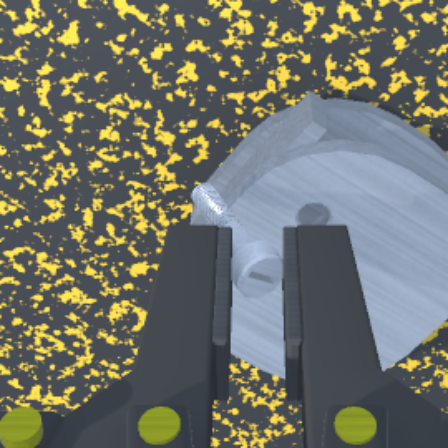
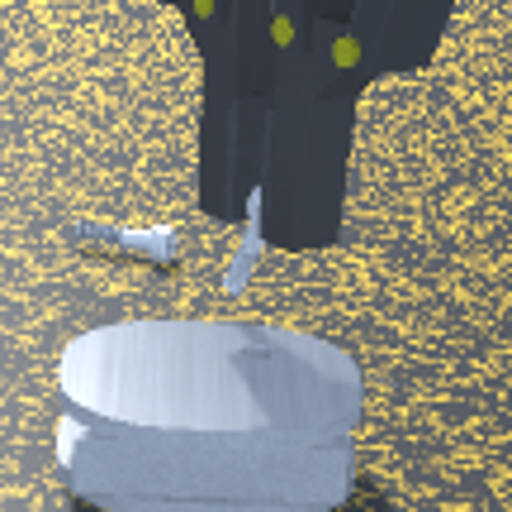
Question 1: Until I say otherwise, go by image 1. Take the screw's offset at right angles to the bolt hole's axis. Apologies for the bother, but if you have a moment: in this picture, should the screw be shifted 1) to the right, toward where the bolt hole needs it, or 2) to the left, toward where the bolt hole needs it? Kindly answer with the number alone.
1

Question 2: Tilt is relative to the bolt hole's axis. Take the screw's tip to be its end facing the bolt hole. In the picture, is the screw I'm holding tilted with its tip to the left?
Yes

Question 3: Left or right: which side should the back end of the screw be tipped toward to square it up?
Left

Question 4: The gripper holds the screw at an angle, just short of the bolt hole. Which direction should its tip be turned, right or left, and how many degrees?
Right, 26 degrees

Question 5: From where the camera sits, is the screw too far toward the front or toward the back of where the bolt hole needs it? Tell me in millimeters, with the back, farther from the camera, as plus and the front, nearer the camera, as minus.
-8 mm

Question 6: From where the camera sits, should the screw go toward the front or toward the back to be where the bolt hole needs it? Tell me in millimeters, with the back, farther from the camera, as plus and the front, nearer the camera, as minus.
+8 mm
